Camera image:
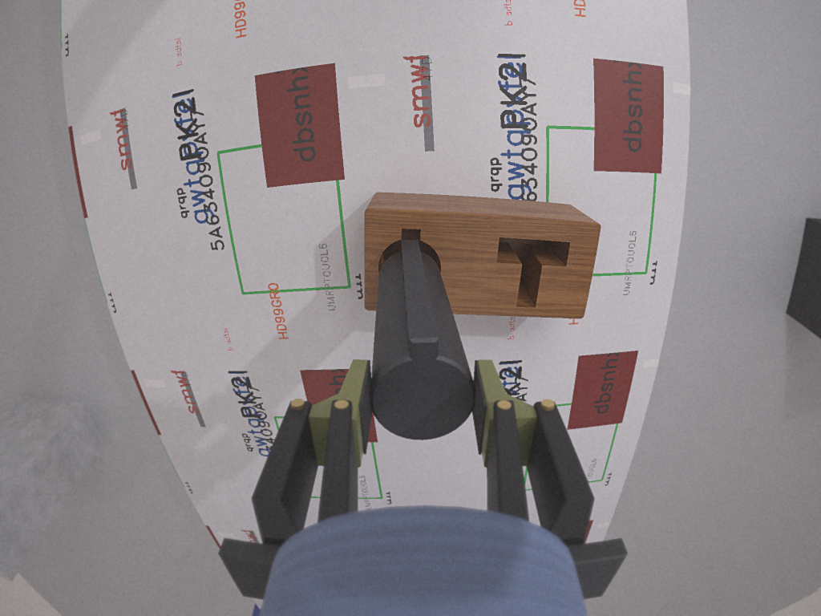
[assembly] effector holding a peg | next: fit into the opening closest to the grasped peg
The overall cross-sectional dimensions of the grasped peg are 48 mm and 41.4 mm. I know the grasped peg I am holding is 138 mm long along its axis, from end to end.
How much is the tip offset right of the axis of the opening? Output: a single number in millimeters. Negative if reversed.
0.5
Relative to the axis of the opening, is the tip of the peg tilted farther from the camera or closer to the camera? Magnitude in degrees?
farther, 1 degree
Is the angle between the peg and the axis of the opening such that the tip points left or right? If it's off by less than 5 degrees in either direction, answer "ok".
ok
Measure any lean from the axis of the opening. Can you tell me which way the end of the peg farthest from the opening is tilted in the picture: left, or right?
Right
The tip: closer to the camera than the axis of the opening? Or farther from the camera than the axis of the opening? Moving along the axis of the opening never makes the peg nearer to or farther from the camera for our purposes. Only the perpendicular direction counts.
farther
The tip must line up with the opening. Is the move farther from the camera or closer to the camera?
closer
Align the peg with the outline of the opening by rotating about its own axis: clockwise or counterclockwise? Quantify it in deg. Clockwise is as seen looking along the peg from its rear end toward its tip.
clockwise, 2 degrees
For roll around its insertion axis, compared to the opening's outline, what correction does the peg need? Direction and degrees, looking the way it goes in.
Clockwise 2°
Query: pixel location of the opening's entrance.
(409, 268)
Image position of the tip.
(409, 278)
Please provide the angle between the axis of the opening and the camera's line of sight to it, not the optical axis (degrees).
20 degrees
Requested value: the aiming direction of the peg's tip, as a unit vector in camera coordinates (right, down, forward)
[-0.06, -0.39, 0.92]
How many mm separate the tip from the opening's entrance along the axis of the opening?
12.7 mm
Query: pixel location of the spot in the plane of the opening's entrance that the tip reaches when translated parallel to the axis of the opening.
(410, 272)
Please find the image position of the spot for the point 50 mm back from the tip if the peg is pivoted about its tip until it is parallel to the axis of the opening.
(407, 311)
